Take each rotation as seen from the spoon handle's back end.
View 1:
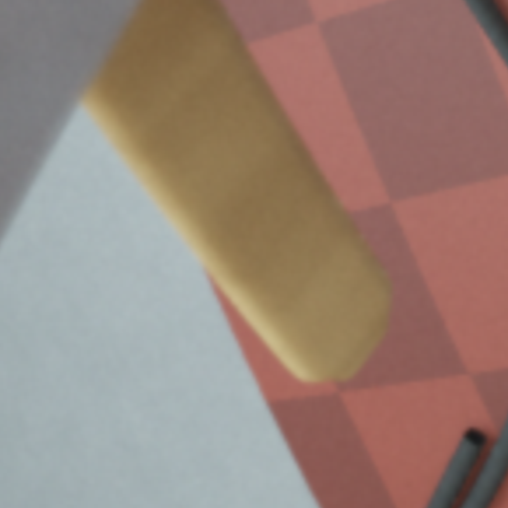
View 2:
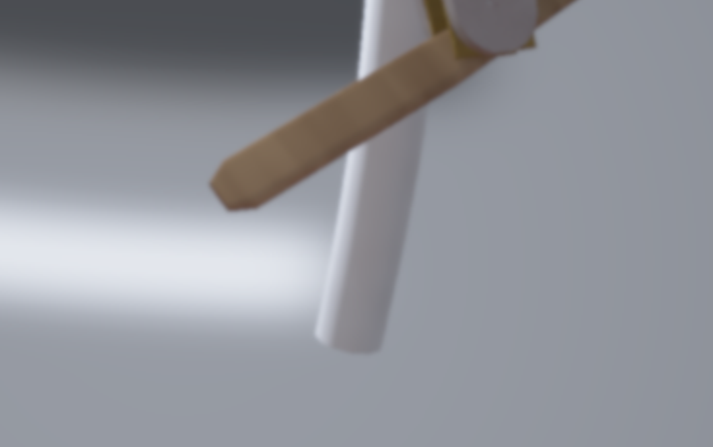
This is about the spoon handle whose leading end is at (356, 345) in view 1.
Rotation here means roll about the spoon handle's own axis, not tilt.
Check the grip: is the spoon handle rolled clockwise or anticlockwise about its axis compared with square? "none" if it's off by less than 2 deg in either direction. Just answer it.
Clockwise
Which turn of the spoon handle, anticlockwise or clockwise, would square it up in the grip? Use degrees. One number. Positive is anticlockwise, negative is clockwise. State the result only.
27
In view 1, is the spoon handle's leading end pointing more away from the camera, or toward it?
Away
